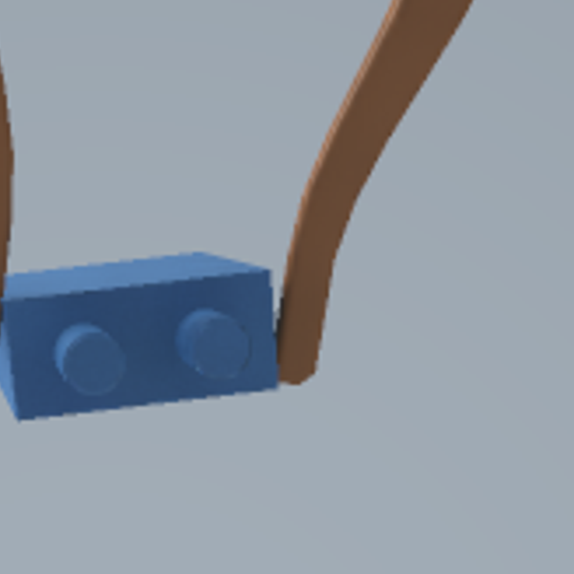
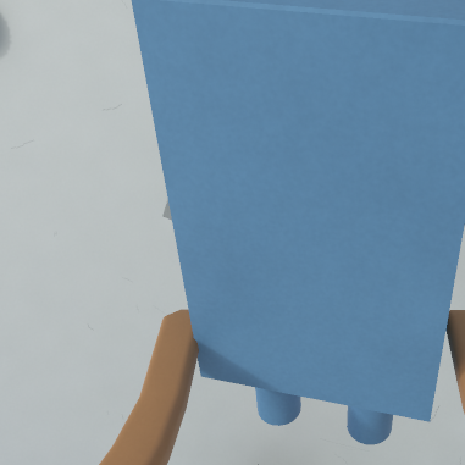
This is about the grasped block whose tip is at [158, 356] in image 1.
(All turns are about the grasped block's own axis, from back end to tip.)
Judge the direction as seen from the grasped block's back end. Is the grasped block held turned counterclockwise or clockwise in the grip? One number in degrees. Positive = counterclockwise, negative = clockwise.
-14
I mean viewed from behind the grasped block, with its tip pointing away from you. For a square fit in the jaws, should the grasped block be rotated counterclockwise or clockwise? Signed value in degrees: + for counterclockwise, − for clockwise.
14
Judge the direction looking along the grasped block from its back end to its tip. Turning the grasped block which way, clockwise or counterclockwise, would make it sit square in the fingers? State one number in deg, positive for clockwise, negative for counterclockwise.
-14
